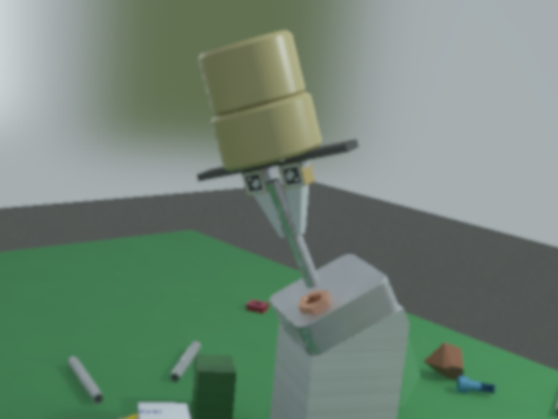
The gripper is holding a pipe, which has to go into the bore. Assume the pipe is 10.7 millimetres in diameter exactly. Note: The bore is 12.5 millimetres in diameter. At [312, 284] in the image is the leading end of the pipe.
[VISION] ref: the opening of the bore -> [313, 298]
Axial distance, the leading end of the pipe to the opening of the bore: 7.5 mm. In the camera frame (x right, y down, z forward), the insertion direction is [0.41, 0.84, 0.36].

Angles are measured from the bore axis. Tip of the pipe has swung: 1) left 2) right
1

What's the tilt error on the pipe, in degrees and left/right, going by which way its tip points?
2.4° left

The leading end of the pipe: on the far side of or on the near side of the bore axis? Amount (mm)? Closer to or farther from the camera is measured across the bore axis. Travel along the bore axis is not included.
Unclear from this view: probably between 3 mm to the near side and 8 mm to the far side. I'd look again from closer, or from another side.

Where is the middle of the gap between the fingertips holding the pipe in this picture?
[292, 235]

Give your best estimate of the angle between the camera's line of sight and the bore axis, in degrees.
63.2

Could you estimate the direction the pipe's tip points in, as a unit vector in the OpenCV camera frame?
[0.37, 0.86, 0.35]

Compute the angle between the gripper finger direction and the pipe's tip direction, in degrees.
12.9
